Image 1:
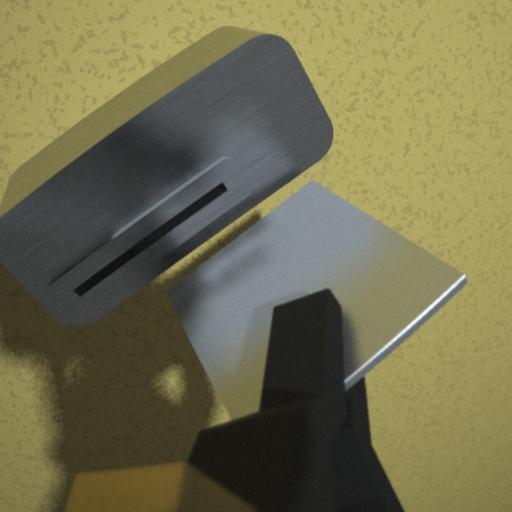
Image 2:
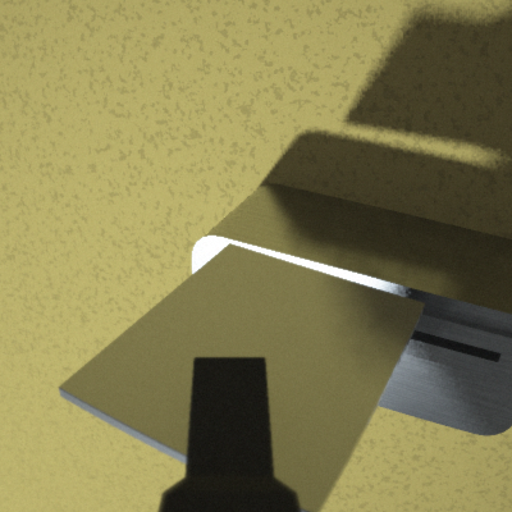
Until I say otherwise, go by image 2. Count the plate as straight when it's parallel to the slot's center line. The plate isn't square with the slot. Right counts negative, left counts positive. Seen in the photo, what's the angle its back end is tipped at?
3°
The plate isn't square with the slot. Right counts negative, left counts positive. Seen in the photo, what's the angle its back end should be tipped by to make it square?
-3°
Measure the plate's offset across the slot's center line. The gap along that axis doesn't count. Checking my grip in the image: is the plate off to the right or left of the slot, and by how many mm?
Left, 26 mm
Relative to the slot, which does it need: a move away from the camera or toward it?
away
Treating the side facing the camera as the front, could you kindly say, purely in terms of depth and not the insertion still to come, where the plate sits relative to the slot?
In front of it
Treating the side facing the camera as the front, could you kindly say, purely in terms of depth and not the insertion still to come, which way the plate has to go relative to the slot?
Toward the back
